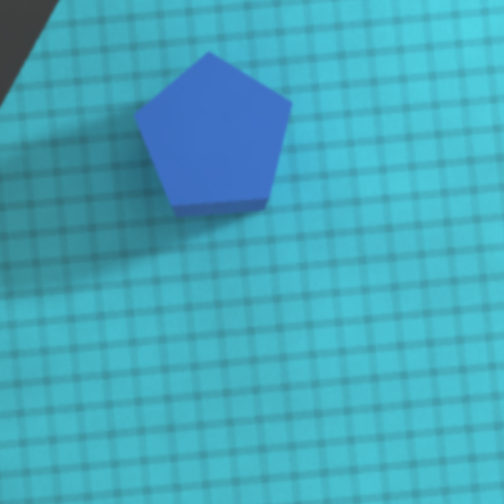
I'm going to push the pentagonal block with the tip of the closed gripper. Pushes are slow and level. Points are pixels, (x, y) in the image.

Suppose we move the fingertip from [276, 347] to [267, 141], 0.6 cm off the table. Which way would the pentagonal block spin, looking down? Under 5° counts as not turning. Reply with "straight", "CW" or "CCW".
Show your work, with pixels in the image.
In the image, it goes mostly up.
The center of mass is at [215, 144]. Projected to the push's height, it's at [215, 151].
The push's line passes right of the center of mass.
Pushing up, right of the center of mass, turns it counterclockwise.
Answer: CCW
